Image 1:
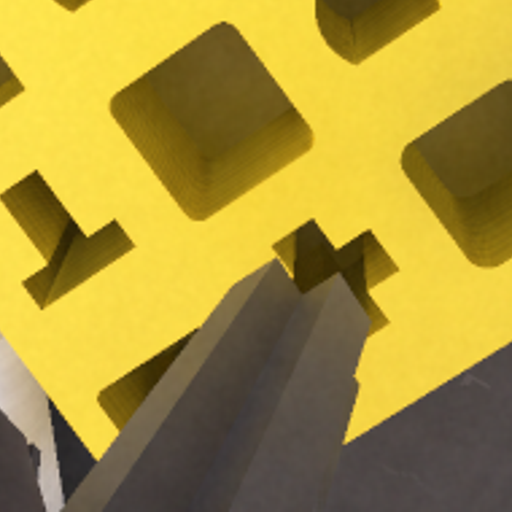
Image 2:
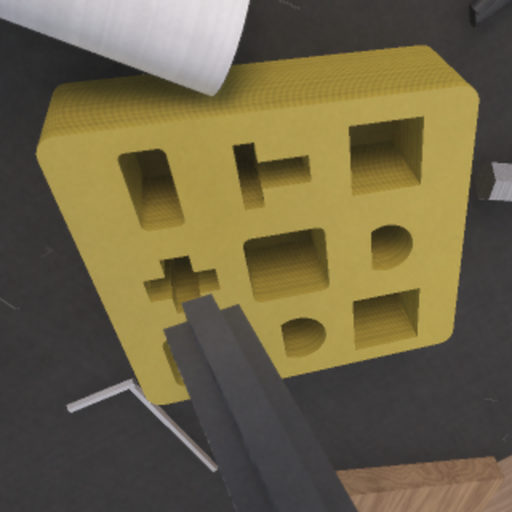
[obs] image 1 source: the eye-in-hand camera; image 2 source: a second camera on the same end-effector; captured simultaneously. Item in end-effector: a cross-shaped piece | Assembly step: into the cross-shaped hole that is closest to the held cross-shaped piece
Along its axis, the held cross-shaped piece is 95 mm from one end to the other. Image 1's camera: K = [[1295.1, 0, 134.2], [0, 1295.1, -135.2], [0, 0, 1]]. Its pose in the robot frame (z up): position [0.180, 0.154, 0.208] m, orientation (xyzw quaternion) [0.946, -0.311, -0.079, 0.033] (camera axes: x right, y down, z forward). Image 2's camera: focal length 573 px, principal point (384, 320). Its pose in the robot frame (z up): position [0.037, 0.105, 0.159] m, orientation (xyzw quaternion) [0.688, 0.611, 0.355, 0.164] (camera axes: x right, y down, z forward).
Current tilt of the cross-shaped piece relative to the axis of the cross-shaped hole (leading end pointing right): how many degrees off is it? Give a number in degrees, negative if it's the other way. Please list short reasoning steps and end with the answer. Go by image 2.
Leading end at (204, 326)
50 mm back along its center line: (283, 488)
If it were straight, that would be at (224, 510)
The difference has a component of 60.8 px right
At about 5.61 px/mm, that's 60.8 / 5.61 = 10.8 mm
Its tail end leans asin(10.8 / 50) = 12° that way, so its leading end points left
Final answer: -12

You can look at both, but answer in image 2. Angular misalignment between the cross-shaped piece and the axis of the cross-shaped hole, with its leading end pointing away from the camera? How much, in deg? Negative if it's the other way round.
2

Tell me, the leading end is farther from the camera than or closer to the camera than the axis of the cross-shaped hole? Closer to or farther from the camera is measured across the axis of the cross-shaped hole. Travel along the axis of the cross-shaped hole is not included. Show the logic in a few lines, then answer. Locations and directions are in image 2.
Image 2: leading end at (204, 326), cross-shaped hole at (182, 285)
Image 1: leading end at (295, 334), cross-shaped hole at (330, 284)
Let g be the gap along the axis, d the offset away from image 2's camera, and s the offset to the right in image 2
s ≈ 4.4 mm
In image 2 it looks 10.2 mm out along the axis: 0.62 g + 0.79 d - 0.02 s = 10.2
In image 1 it looks -4.7 mm across the axis (right is positive): 0.91 d - 0.42 s = -4.7
Solving: g = 20.6 mm, d = -3.1 mm
Final answer: Closer

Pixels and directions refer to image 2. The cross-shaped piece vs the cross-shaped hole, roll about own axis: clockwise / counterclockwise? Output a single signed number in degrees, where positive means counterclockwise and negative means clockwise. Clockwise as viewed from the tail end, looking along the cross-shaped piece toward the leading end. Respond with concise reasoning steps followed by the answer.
Across its leading end, its midline runs from (166, 340) to (241, 314)
Matched to the cross-shaped hole, that would run from (166, 340) to (241, 314)
So it's rolled about 0°
Final answer: 0
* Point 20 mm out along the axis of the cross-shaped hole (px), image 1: (333, 352)
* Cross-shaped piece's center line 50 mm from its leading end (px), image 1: (215, 493)
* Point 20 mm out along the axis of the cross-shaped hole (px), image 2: (186, 336)
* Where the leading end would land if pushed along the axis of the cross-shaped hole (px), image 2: (199, 275)
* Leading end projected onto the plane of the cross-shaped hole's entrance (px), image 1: (296, 266)

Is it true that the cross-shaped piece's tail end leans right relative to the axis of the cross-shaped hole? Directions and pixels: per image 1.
No
